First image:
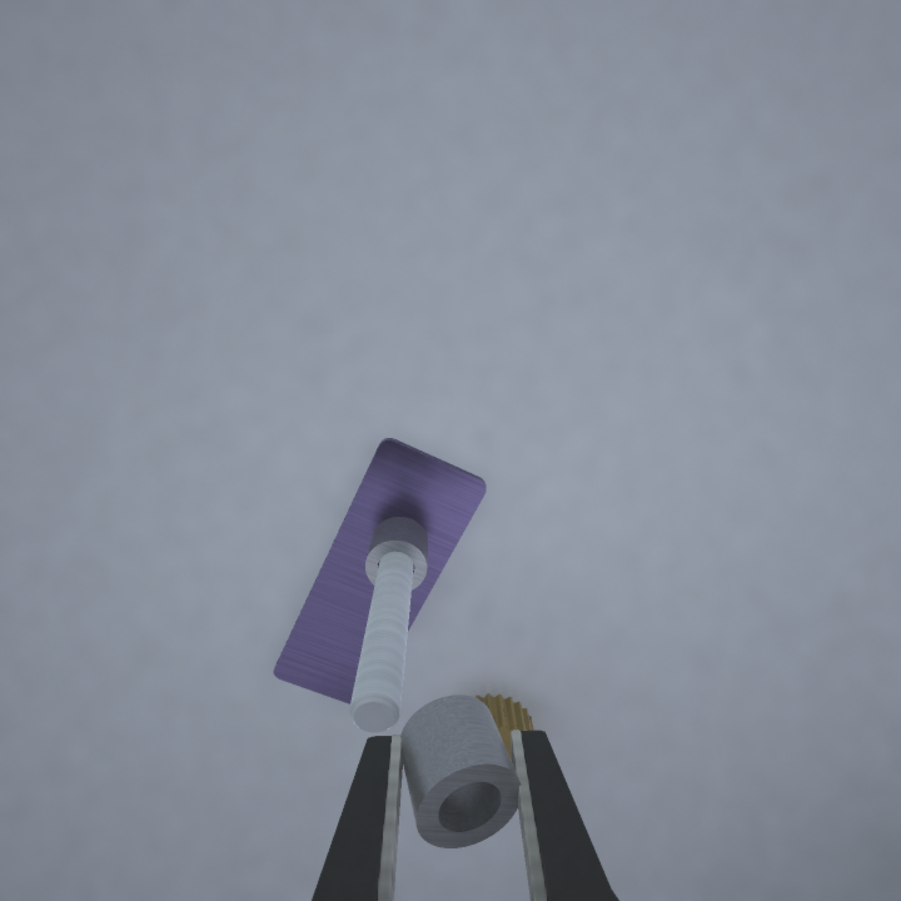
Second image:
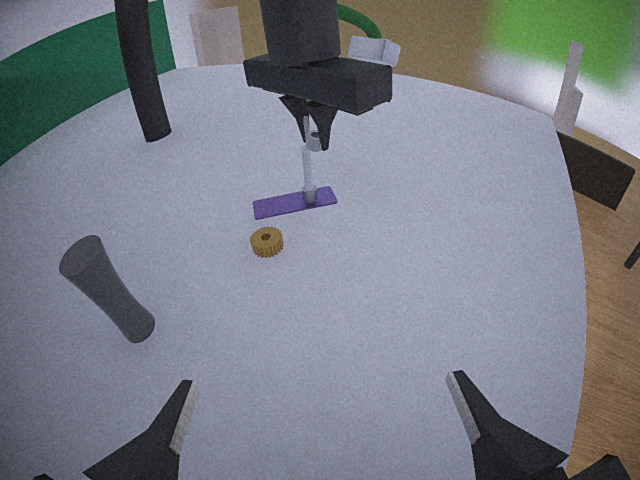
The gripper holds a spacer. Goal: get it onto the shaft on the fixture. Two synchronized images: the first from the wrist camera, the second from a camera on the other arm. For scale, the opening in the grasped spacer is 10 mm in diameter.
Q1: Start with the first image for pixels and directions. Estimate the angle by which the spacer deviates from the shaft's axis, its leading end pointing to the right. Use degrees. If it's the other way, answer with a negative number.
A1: -14

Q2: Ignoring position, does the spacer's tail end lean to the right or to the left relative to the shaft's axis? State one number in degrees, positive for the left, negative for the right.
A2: -14

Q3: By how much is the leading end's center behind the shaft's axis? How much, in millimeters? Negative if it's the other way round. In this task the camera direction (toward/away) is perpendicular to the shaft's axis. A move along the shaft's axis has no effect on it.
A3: -2.1

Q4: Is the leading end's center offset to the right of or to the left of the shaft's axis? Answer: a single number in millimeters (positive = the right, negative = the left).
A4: 13.2

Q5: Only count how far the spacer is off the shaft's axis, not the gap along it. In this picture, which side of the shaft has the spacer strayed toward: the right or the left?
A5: It has strayed toward the right.

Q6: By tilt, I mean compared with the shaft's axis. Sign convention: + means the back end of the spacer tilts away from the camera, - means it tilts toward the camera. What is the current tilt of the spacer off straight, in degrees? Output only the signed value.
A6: -2

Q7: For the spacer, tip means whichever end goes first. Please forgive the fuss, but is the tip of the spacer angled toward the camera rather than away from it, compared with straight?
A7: No
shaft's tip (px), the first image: (373, 717)
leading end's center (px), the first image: (446, 732)
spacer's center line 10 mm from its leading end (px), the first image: (462, 783)
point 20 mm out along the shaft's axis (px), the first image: (357, 828)
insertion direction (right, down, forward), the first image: [-0.01, -0.34, 0.94]
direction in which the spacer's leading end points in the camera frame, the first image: [-0.26, -0.32, 0.91]
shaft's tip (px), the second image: (305, 146)
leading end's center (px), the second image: (314, 146)
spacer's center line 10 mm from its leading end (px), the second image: (315, 138)
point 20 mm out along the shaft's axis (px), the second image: (304, 128)
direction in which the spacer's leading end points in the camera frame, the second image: [-0.12, 0.57, 0.81]
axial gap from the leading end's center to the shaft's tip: 4.3 mm
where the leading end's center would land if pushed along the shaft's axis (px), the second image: (315, 150)
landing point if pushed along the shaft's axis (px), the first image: (446, 712)
